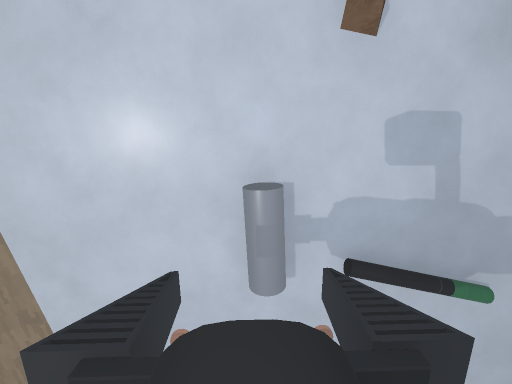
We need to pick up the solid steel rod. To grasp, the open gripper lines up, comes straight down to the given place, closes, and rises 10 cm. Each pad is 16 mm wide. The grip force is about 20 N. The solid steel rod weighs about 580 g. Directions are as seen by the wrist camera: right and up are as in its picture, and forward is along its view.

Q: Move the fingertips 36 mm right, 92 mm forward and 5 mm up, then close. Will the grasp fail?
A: Yes.
